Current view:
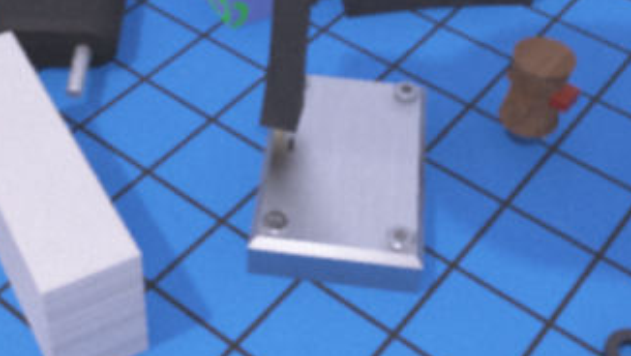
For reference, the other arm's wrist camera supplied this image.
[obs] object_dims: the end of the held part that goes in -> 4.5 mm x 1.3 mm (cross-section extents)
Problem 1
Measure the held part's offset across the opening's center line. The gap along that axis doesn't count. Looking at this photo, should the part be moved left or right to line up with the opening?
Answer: It should be moved right.
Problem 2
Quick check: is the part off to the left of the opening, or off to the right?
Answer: It's off to the left.
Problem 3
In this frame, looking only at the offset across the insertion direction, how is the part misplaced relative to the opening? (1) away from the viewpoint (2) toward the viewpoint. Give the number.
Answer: 1
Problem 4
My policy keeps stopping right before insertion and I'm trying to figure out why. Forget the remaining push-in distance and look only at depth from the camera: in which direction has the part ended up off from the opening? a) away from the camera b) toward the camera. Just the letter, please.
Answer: a
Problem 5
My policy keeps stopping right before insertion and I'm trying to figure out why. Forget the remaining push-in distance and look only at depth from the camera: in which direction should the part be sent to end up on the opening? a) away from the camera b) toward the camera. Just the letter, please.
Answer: b
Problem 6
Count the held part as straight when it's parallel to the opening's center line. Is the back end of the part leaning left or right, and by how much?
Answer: Right, 2°
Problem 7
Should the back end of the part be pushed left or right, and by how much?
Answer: Left, 2°
